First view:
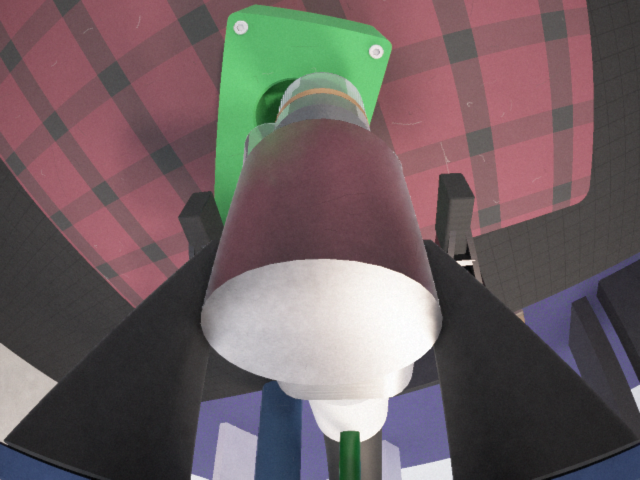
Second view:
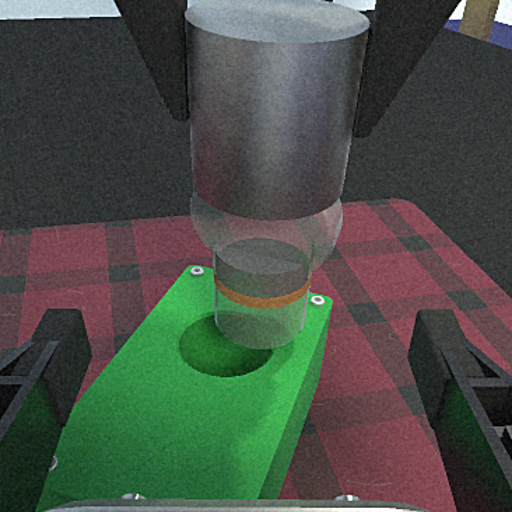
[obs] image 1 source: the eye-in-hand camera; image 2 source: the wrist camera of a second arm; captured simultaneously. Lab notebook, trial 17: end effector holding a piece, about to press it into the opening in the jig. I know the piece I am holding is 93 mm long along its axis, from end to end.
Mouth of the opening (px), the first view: (295, 118)
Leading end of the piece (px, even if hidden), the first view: (321, 109)
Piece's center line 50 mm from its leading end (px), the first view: (321, 188)
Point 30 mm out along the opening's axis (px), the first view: (289, 152)
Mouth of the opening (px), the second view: (225, 341)
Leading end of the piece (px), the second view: (259, 318)
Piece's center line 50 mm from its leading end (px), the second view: (267, 187)
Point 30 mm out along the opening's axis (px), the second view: (227, 268)
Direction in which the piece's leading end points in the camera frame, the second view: [-0.04, 0.75, 0.66]
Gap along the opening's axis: 7 mm
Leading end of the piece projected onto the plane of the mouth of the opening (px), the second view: (258, 333)
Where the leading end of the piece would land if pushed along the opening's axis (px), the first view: (321, 103)
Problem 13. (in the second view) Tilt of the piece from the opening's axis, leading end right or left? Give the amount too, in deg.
Right, 1°
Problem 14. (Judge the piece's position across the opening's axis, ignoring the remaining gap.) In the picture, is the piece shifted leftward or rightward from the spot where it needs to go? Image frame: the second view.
It's shifted rightward.
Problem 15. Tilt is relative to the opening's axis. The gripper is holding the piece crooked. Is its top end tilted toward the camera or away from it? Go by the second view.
toward
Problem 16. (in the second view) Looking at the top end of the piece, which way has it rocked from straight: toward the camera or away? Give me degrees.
Toward the camera, 3°
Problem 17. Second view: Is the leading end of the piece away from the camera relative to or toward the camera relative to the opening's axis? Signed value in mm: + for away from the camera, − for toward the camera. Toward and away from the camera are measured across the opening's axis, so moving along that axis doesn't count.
5
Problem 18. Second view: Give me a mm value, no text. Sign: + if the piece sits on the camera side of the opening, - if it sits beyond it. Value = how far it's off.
-5
